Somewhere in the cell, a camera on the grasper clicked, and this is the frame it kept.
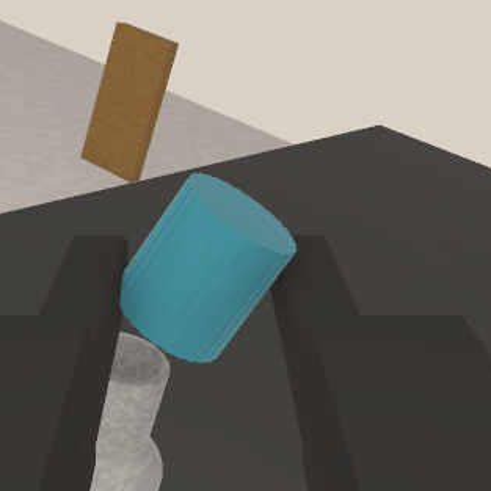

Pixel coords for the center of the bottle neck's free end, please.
(125, 356)
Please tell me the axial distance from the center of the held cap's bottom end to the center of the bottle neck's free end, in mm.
14.3 mm
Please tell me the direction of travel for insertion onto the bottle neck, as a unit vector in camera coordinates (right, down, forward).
[-0.28, 0.93, 0.25]
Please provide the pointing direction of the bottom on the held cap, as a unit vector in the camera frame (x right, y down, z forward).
[-0.55, 0.80, 0.23]
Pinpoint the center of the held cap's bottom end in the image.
(167, 317)
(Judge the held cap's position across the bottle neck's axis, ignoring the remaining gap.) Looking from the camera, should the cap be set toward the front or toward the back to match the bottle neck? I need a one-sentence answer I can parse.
It should be set toward the back.
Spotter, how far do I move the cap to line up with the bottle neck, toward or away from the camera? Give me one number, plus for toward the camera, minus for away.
-6.2 mm
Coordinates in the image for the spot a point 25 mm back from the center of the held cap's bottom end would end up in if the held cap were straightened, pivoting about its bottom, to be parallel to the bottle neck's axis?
(205, 197)
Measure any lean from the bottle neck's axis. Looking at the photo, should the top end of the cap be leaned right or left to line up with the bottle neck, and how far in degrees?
Left, 17°
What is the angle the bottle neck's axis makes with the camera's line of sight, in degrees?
59 degrees
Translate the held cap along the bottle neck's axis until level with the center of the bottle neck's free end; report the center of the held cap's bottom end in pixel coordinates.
(147, 381)
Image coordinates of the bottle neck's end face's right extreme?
(170, 370)
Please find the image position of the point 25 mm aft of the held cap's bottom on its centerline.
(241, 214)
